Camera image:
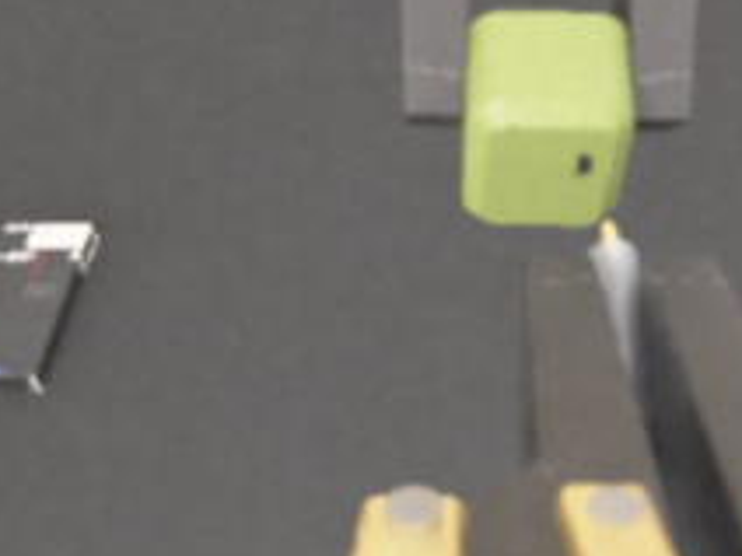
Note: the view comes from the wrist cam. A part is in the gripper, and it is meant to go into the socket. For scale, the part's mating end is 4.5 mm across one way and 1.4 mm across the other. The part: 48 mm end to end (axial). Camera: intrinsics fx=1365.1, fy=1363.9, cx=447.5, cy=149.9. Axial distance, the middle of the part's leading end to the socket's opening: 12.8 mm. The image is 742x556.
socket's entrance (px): x=584, y=165
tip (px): x=606, y=226
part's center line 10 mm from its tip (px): x=614, y=303
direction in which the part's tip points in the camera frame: [-0.02, -0.81, 0.59]
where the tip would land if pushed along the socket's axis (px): x=599, y=135
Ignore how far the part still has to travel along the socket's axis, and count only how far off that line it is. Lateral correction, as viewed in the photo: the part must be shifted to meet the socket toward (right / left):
Left
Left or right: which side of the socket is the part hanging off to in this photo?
right
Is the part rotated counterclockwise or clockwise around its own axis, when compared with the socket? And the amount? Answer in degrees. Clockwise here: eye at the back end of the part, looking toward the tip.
Hard to tell from this view: probably between 9° clockwise and 30° counterclockwise. I'd look again from closer, or from another side.
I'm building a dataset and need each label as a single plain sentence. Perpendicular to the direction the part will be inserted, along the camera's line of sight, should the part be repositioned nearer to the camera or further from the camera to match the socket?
It should be repositioned further from the camera.
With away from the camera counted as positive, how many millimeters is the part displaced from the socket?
-6.0 mm
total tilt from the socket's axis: 1°
